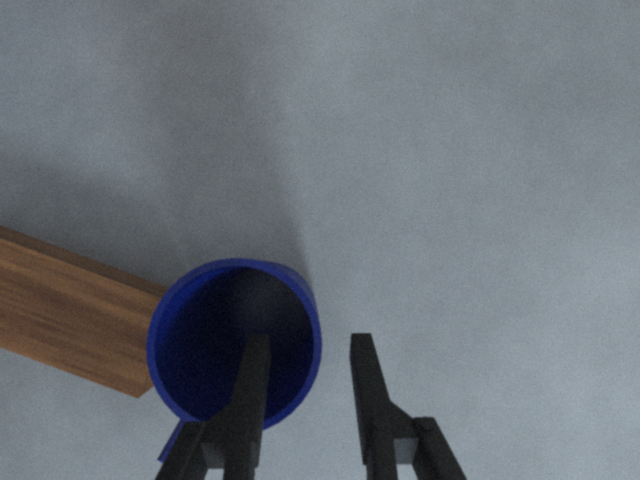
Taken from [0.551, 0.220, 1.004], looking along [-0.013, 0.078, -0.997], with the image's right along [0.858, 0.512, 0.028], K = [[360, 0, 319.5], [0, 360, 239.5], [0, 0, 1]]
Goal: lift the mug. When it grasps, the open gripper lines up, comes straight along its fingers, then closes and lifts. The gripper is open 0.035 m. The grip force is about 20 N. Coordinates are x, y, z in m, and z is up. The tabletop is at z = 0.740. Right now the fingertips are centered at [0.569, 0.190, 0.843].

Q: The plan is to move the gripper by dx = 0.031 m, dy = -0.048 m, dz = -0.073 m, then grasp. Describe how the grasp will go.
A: The fingers miss it, and close on air.

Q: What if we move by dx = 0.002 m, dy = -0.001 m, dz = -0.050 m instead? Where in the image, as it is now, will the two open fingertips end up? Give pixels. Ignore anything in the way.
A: [281, 331] and [342, 330]

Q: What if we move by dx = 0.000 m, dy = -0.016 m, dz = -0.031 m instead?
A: [260, 361] and [327, 360]
